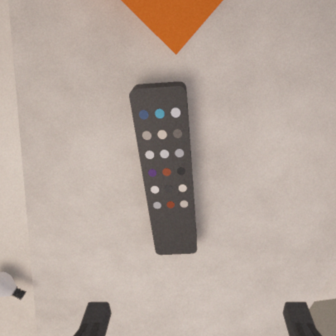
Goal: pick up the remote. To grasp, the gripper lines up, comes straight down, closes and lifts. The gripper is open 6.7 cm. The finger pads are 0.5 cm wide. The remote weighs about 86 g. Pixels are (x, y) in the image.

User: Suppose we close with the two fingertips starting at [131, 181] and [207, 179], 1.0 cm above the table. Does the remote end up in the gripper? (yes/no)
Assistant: yes
